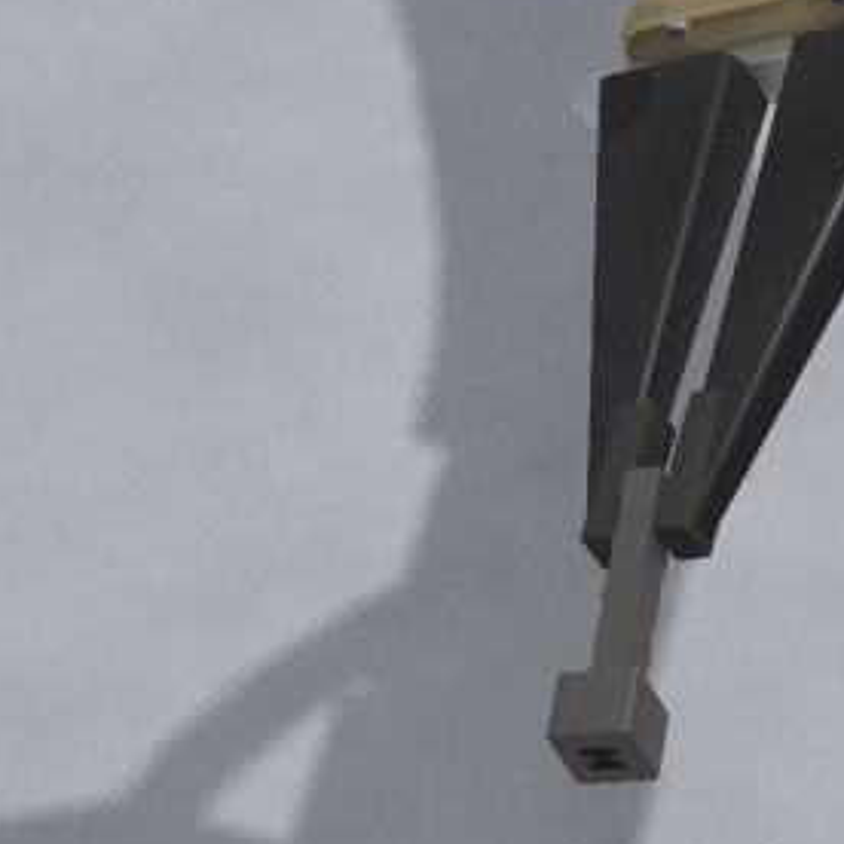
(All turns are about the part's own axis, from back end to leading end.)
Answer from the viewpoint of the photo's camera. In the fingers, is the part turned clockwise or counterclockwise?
Clockwise

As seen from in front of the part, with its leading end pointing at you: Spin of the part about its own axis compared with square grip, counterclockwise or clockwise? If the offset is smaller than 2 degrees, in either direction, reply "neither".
Clockwise

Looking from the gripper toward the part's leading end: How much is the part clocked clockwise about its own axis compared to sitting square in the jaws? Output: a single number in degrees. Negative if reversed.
-9

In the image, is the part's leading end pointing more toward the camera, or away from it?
Toward
